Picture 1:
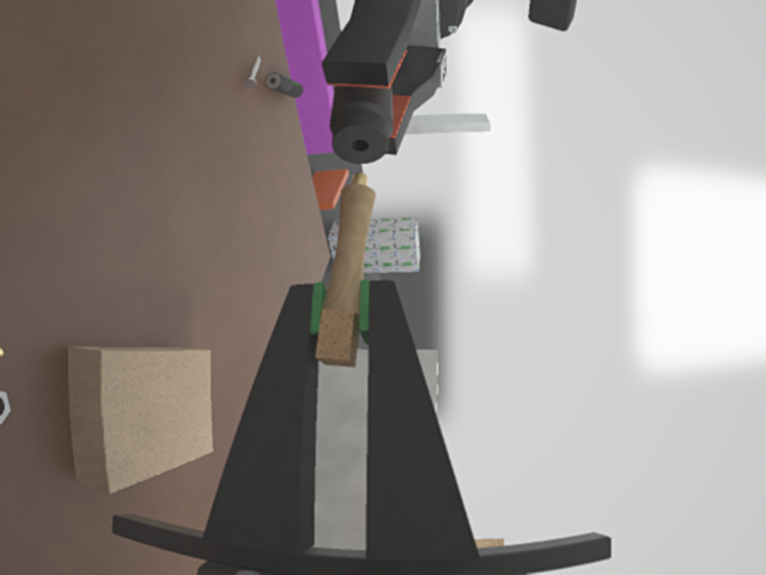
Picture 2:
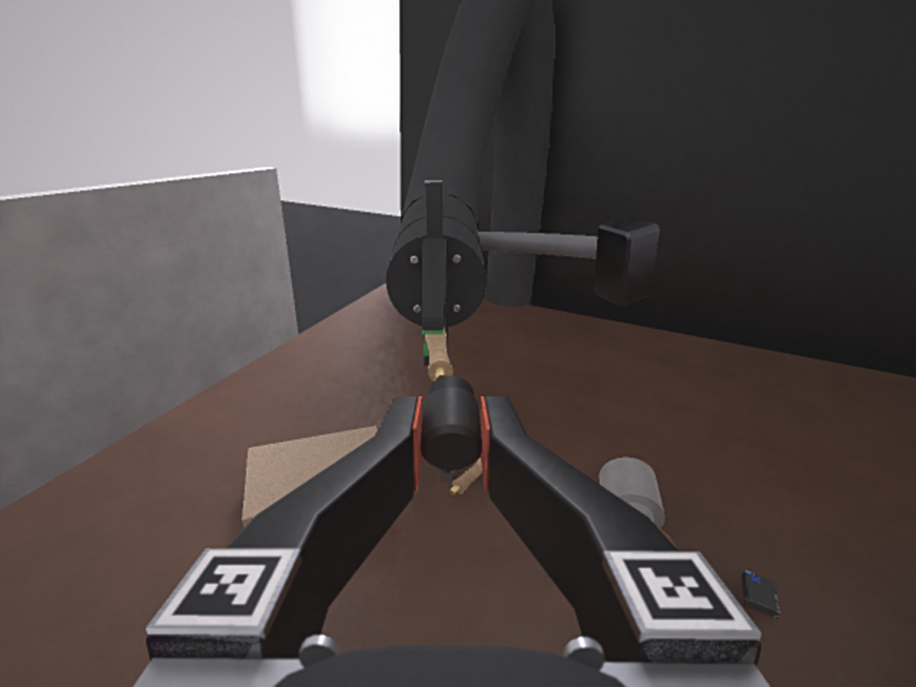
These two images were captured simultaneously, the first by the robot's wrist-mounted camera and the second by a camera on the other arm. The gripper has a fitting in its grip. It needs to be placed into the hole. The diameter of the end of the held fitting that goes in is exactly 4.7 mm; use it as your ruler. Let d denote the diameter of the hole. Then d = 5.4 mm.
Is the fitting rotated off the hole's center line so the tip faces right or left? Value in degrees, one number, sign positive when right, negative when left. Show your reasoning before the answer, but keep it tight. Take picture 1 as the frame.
Tip at [360, 176]
50 mm back along its center line: [339, 334]
If it were straight, that would be at [355, 330]
The difference has a component of 16.0 px left
At about 3.95 px/mm, that's 16.0 / 3.95 = 4.1 mm
Its tail end leans asin(4.1 / 50) = 5° that way, so its tip points right
Answer: 5
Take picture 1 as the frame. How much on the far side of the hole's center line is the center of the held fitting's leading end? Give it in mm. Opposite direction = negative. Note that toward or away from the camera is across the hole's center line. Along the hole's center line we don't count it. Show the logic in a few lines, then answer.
Picture 1: tip at [360, 176], hole at [360, 145]
Picture 2: tip at [441, 379], hole at [450, 394]
Let g be the gap along the axis, d the offset away from picture 1's camera, and s the offset to the right in picture 1
s ≈ 0.6 mm
In picture 1 it looks 9.7 mm out along the axis: 0.69 g + 0.73 d = 9.7
In picture 2 it looks -3.8 mm across the axis (right is positive): -0.99 d - 0.17 s = -3.8
Solving: g = 10.1 mm, d = 3.7 mm
Answer: 3.7
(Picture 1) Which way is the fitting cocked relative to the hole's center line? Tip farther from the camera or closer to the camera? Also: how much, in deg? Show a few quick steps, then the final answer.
If it were straight, the fitting would be seen about 48° from end-on
It's seen about 54° from end-on
Its tail end leans 54 - 48 = 6° farther from the camera, so its tip points closer to the camera
Answer: 6 degrees closer
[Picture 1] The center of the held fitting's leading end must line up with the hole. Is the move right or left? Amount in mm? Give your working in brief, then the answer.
Tip at [360, 176], hole at [360, 145]
Gap along the axis ≈ 10.2 mm
Pushed straight in, it lands at [361, 153]
Its miss has a component of 1.9 px right
Scale that way ≈ 3.11 px/mm
Offset = 1.9 / 3.11 = 0.6 mm
Answer: 0.6 mm left
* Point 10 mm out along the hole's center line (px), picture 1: [359, 168]
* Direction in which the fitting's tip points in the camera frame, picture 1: [0.09, -0.93, 0.35]
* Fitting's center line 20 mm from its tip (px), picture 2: [438, 357]
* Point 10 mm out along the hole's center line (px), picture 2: [450, 379]
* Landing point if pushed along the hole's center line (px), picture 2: [441, 394]
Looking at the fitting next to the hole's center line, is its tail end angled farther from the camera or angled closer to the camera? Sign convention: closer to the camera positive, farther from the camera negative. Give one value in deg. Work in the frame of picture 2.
-6
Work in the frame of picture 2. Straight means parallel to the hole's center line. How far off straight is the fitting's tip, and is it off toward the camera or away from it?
6°, toward the camera
